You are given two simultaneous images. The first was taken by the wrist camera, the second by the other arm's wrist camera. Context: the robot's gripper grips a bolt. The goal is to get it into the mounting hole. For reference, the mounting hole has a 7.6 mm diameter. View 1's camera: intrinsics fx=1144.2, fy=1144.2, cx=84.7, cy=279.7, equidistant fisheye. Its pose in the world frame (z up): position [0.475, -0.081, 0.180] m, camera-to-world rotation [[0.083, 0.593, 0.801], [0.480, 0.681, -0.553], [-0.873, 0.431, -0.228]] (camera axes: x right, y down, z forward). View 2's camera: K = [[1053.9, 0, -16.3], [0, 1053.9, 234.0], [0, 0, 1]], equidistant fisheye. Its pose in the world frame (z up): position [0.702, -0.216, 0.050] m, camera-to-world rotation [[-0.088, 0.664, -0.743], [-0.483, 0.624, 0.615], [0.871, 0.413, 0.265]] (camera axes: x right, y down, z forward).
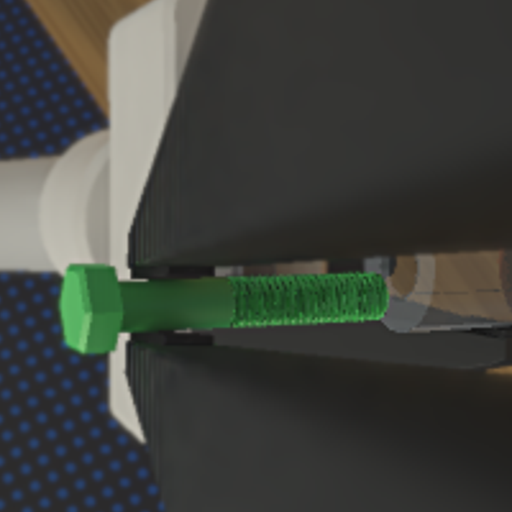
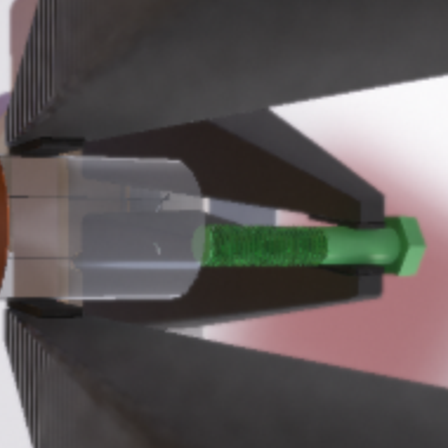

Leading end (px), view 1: (376, 296)
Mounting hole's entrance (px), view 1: (398, 267)
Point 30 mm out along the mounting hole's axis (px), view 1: (198, 273)
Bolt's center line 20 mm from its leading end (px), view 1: (229, 302)
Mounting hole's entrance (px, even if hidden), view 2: (171, 228)
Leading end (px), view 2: (201, 245)
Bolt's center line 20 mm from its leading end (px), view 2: (313, 245)
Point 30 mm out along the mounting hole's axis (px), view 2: (356, 230)
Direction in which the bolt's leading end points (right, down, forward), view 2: [-0.95, -0.01, -0.30]
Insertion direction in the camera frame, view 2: [-0.95, -0.01, -0.30]
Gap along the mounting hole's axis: 11.5 mm
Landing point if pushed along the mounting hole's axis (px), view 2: (129, 245)
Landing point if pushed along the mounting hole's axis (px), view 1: (451, 293)
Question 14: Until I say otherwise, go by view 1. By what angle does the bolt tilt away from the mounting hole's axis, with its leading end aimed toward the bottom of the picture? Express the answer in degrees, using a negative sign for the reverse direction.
0
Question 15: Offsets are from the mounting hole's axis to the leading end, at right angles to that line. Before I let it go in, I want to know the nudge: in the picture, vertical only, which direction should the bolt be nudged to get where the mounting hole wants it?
Up
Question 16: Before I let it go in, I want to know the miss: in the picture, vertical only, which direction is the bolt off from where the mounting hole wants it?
Down
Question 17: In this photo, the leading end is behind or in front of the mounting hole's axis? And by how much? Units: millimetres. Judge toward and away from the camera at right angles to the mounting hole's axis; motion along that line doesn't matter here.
In front, 12.5 mm
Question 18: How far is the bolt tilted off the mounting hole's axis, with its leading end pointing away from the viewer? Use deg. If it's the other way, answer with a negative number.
0
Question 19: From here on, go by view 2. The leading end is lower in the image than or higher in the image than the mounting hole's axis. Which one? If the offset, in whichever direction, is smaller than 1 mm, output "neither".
Lower
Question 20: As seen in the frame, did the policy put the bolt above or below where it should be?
Below
